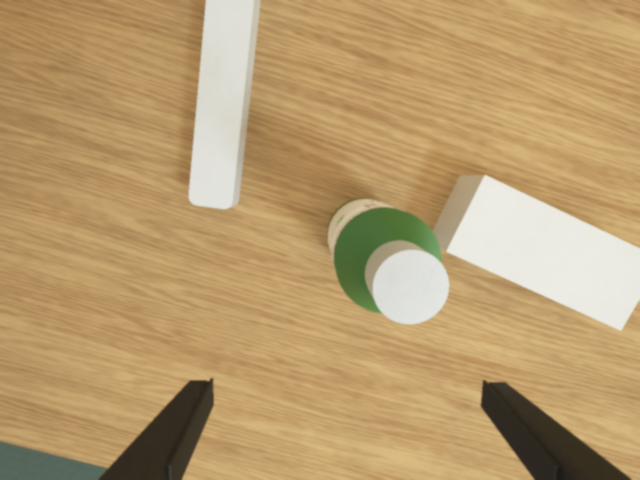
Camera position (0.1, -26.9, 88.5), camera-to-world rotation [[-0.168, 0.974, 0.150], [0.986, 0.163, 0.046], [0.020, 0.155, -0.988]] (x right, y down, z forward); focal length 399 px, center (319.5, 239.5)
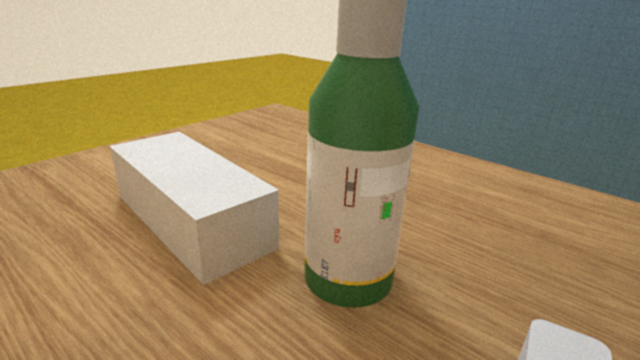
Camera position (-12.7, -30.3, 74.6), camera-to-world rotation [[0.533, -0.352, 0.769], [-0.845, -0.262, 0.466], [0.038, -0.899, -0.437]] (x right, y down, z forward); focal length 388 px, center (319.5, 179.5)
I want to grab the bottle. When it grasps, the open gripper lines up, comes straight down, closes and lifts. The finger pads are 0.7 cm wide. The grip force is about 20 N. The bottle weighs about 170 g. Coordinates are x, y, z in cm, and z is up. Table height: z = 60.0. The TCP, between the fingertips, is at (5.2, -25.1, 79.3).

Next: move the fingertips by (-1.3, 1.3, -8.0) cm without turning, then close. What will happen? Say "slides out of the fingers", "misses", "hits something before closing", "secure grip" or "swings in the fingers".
secure grip

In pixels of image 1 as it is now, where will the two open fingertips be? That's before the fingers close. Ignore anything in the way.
(290, 272) and (440, 274)

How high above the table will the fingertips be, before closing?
11.3 cm

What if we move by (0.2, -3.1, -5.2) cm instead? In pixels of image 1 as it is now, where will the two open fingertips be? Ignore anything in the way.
(162, 311) and (341, 313)

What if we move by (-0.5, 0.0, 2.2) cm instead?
(189, 428) and (535, 429)

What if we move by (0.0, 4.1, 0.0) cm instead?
(374, 415) and (634, 416)

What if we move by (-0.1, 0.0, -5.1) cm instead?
(246, 318) and (425, 320)

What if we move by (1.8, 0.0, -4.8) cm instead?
(238, 367) and (416, 369)

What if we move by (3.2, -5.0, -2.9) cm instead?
(70, 411) and (275, 412)

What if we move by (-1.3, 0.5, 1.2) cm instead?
(231, 368) and (539, 370)
